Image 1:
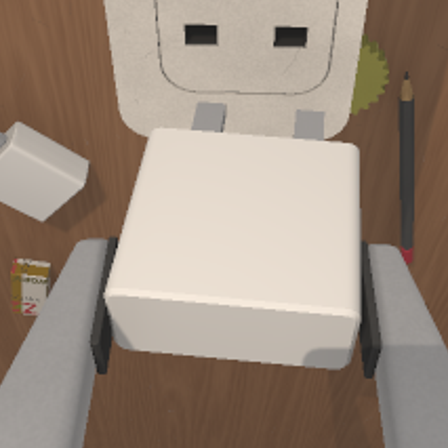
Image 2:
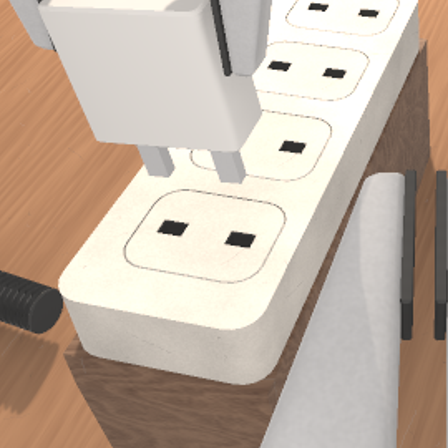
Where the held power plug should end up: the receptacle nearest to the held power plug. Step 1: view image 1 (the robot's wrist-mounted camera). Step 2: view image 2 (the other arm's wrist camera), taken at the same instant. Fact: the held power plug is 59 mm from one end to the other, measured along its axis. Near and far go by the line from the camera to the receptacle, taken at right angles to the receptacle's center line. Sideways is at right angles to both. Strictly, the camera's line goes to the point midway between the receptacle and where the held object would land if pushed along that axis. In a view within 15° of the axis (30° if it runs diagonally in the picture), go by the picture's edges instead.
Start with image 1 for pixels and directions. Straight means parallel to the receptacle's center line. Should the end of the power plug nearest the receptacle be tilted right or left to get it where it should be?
left
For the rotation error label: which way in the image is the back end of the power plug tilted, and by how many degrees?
Left, 5.4°
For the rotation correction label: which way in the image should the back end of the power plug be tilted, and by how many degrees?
Right, 5.4°
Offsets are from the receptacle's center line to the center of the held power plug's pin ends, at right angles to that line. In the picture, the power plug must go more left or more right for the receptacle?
More left
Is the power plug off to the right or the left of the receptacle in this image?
The right
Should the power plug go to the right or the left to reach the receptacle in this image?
The left
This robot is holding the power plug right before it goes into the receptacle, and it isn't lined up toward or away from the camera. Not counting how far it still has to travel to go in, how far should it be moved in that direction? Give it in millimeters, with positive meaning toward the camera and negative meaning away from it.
+3.0 mm
